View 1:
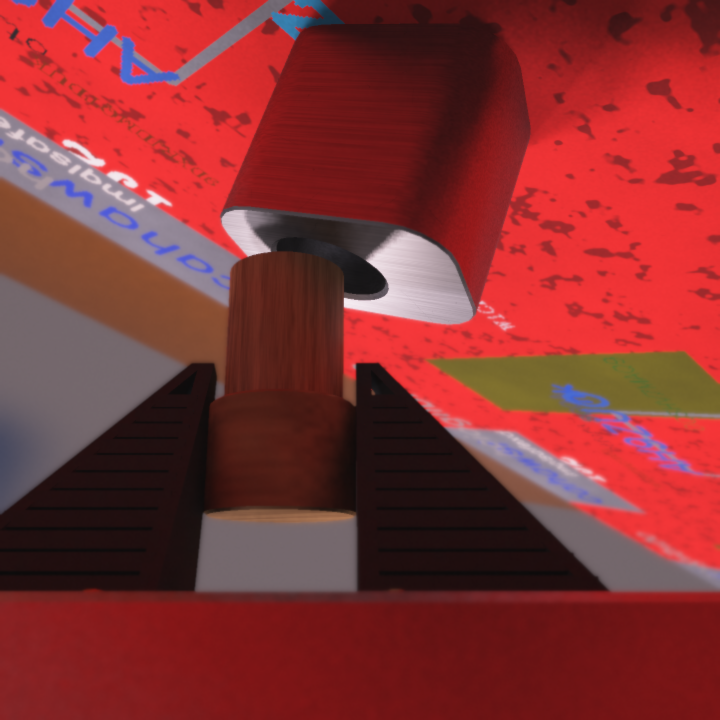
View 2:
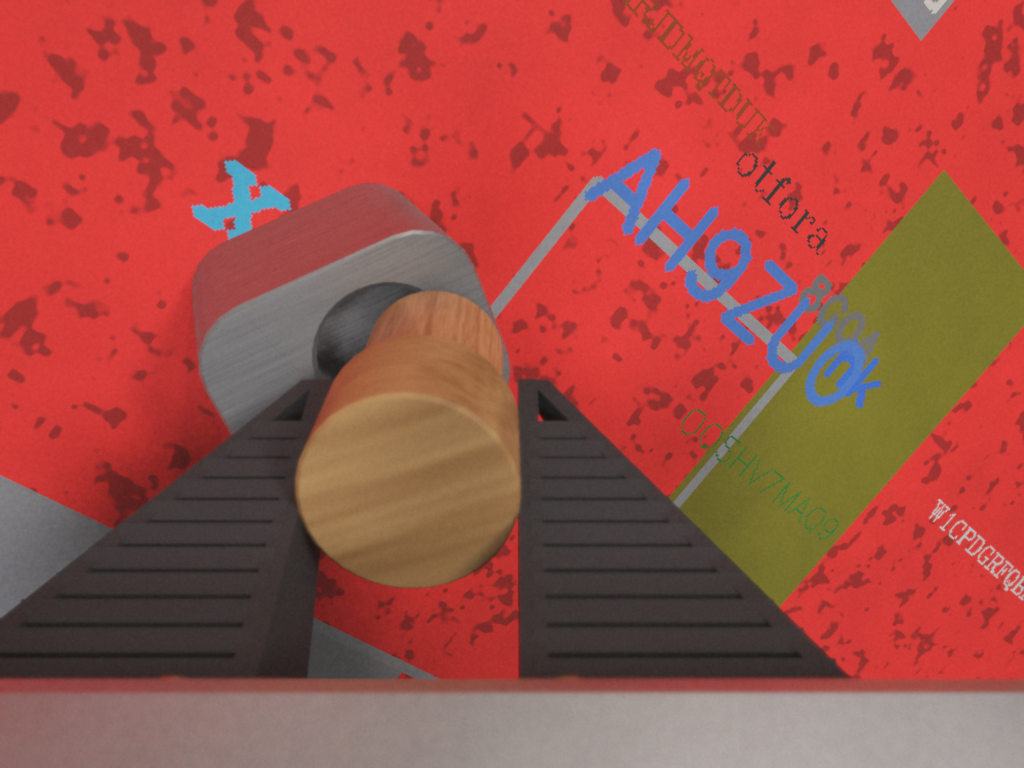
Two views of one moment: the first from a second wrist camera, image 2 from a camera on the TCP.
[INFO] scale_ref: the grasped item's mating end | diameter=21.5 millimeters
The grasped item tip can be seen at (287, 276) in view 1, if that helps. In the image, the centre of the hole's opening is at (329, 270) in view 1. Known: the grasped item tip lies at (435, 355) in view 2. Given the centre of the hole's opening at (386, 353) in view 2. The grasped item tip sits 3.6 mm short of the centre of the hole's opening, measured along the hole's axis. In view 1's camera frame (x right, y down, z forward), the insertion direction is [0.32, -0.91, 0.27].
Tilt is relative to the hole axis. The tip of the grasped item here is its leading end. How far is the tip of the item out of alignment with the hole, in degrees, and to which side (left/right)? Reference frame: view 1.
18 degrees, left

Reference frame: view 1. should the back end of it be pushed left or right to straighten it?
left

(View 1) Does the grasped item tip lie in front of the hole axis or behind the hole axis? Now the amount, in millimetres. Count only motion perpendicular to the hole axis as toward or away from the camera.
behind, 1.5 mm

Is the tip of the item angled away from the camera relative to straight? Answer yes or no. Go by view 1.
yes

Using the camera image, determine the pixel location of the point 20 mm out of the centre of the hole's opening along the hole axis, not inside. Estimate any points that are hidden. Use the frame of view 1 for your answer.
(293, 366)

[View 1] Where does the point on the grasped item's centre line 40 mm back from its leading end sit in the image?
(281, 488)

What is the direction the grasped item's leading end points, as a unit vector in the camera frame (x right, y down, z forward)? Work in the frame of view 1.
[0.00, -0.96, 0.29]

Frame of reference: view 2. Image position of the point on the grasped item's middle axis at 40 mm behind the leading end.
(411, 476)

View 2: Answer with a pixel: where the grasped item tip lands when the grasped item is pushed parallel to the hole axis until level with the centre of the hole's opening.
(430, 347)

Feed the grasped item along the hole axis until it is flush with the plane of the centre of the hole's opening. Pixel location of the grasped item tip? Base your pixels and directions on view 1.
(293, 260)
